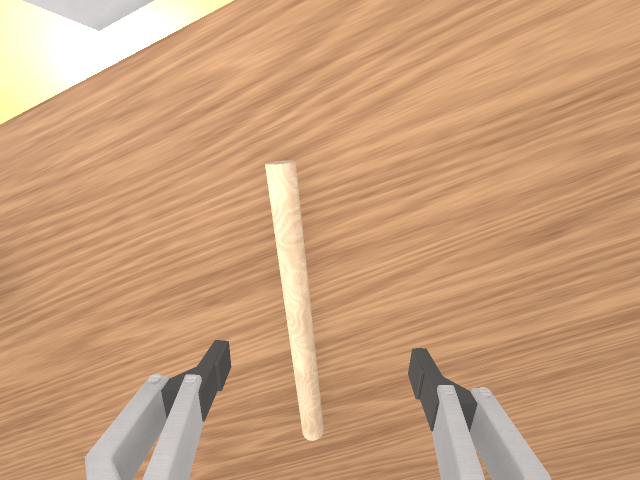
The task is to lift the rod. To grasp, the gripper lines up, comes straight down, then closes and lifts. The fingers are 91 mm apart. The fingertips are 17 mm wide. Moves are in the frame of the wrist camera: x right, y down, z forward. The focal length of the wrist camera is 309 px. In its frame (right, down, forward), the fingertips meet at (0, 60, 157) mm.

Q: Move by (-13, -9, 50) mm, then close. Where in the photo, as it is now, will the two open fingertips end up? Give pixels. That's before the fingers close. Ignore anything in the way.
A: (232, 313) and (368, 318)

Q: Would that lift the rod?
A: Yes.

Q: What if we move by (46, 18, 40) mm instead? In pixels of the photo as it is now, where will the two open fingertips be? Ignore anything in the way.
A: (321, 359) and (464, 364)

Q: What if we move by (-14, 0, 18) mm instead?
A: (214, 342) and (375, 348)

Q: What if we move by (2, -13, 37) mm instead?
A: (251, 311) and (396, 317)

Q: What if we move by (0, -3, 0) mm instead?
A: (230, 347) and (409, 354)
